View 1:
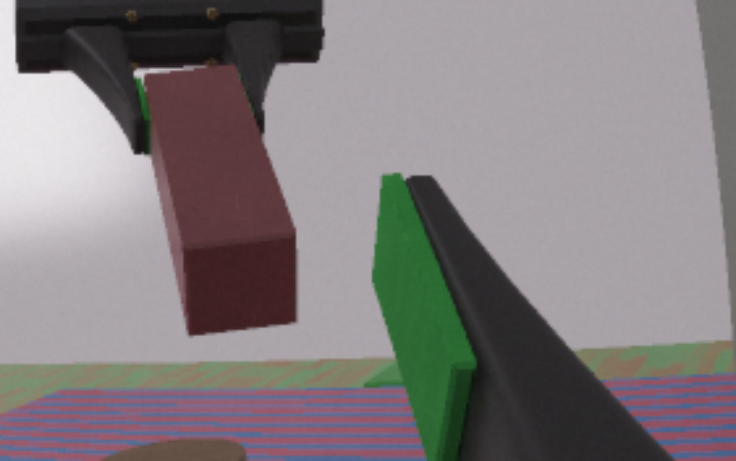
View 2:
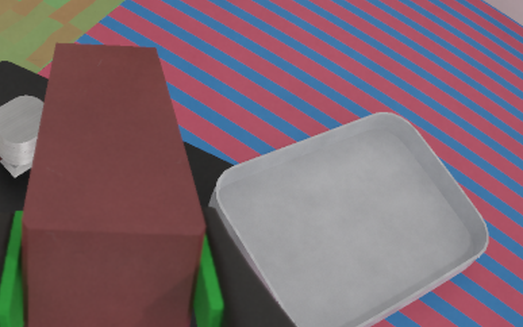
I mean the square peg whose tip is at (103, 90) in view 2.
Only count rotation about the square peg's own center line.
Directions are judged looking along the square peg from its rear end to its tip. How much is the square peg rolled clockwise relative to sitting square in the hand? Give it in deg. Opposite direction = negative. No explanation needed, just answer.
4
